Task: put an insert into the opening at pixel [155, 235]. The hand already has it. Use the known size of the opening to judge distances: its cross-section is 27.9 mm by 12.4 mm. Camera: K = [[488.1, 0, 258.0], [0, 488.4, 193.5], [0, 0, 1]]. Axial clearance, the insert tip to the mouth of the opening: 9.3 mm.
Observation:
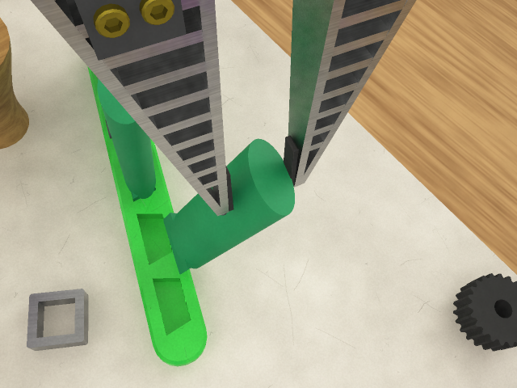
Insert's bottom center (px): x=182, y=244
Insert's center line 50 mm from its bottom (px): x=233, y=205
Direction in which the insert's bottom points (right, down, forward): [-0.53, 0.39, 0.76]
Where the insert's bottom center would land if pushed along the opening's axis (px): x=182, y=251
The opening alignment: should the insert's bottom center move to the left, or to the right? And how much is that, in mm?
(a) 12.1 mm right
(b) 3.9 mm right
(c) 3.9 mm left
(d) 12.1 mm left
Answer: d
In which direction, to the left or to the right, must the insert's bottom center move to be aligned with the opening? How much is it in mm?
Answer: Left, 12.1 mm
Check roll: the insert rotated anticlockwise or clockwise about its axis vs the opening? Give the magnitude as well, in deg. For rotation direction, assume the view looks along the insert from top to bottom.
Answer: Anticlockwise, 4 deg
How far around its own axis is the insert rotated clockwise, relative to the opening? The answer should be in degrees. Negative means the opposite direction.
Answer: -4
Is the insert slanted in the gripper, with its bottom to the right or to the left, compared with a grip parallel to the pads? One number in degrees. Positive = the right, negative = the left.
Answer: -28
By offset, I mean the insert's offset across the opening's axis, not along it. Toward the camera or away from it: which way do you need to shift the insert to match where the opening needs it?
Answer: Away
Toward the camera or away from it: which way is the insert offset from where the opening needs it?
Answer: Toward
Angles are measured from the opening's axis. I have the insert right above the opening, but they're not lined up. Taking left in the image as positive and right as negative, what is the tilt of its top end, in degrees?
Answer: -25°
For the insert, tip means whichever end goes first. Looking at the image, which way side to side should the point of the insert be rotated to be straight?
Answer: Right
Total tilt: 25 deg
